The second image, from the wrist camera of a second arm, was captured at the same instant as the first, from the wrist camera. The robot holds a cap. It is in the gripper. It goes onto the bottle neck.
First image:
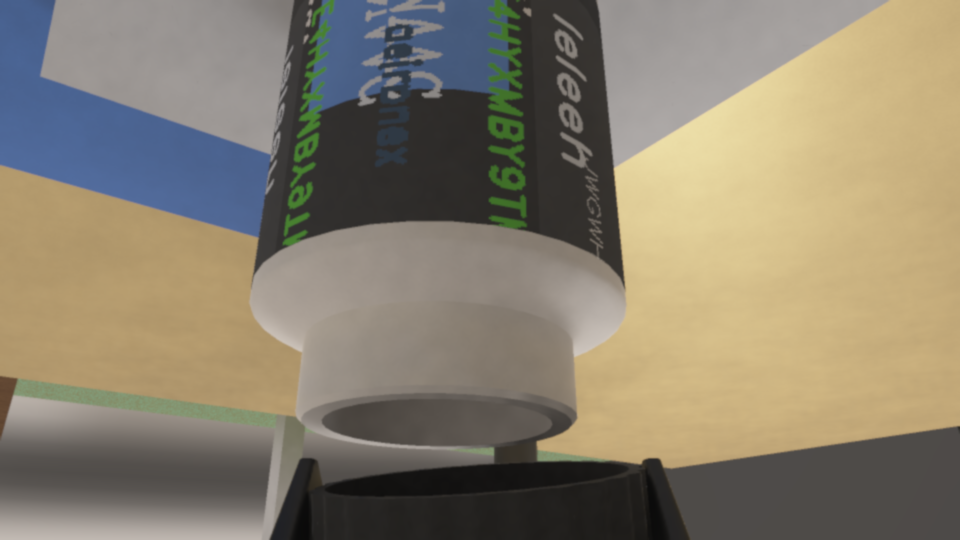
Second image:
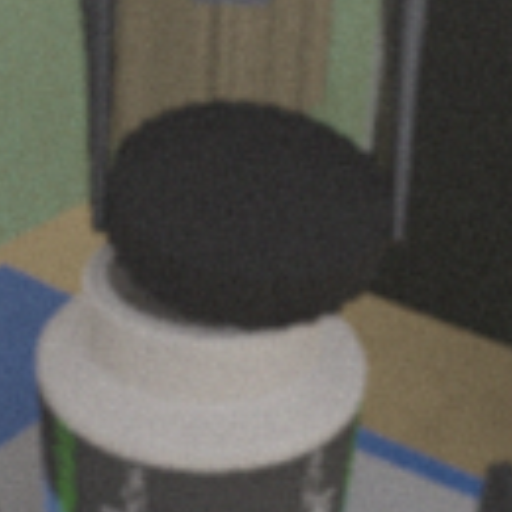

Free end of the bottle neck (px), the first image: (437, 426)
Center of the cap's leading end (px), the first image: (477, 476)
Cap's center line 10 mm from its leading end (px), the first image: (481, 532)
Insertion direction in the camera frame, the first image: [0.00, -0.91, 0.41]
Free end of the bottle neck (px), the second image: (206, 273)
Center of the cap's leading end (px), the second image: (243, 231)
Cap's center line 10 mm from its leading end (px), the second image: (249, 196)
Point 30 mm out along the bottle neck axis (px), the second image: (212, 149)
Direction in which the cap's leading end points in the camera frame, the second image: [-0.13, 0.79, 0.60]
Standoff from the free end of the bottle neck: 10 mm
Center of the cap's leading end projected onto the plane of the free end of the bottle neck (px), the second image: (240, 269)
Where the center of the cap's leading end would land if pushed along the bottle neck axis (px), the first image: (477, 424)
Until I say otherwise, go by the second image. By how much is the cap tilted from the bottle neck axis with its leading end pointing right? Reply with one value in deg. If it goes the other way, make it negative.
-4
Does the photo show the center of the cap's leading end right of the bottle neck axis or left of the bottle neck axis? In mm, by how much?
Right, 8 mm
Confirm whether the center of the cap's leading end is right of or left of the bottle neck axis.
Right
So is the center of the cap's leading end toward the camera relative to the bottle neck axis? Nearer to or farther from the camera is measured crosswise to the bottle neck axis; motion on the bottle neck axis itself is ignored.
No
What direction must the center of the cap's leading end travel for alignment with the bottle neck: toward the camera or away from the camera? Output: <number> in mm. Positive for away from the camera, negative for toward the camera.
-2
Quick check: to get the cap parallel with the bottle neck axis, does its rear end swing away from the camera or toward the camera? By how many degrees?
Away, 12°
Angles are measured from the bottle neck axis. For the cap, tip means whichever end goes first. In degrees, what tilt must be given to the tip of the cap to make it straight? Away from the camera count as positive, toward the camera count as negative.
-12°
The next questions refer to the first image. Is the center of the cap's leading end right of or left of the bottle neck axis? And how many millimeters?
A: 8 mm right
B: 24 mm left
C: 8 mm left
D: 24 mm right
A
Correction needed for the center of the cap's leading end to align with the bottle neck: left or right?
Left
